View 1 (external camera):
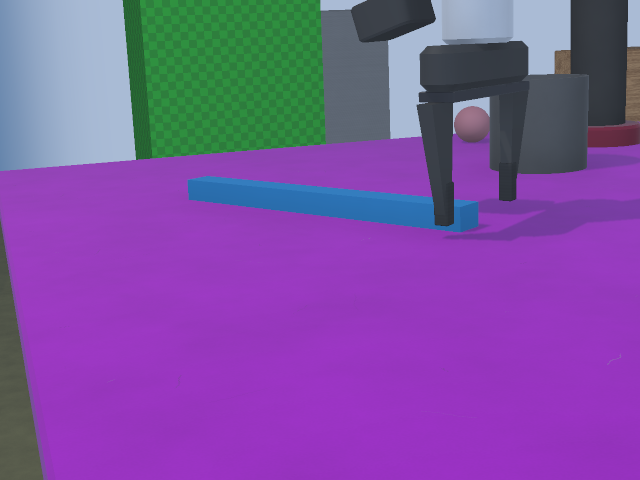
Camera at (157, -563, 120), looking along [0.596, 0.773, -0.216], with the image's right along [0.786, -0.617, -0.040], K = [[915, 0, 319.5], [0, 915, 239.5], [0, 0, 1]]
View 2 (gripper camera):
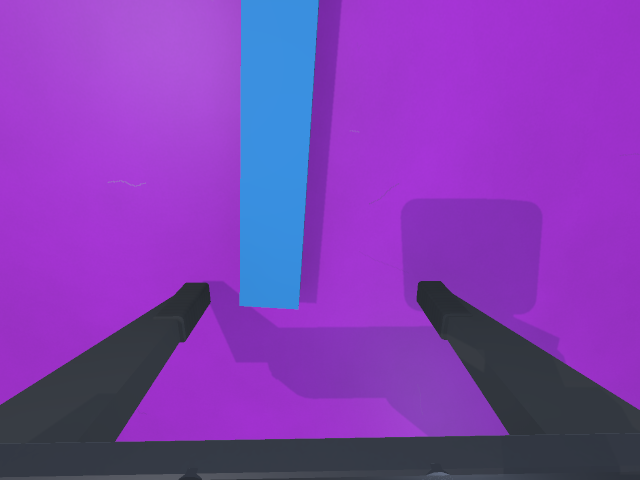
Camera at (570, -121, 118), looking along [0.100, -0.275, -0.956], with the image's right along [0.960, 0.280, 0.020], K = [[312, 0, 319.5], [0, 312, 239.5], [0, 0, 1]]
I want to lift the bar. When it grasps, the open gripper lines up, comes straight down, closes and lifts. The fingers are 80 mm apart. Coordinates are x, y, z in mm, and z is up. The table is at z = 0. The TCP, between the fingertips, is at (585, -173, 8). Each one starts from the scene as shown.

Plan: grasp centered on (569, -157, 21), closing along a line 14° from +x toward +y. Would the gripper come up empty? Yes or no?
Yes

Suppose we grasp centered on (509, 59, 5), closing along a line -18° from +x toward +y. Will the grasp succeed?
No

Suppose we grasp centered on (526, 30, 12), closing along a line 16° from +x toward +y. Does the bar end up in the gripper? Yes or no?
Yes

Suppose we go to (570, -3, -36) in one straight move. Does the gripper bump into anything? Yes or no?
Yes

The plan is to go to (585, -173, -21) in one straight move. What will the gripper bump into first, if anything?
The table

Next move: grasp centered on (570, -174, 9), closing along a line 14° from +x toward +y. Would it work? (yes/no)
yes

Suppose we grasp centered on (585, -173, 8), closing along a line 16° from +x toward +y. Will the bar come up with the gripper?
Yes.

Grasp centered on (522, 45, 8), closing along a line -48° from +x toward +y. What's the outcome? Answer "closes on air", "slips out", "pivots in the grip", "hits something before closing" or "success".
slips out

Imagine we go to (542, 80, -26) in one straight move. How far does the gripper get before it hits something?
About 63 mm

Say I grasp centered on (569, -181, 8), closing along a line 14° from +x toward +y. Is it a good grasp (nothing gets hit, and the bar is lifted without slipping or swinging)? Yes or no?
Yes

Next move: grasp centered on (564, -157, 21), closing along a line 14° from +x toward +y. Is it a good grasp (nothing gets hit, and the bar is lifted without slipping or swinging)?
No

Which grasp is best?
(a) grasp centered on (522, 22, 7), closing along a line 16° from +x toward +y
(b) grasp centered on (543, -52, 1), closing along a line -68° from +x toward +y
(a)
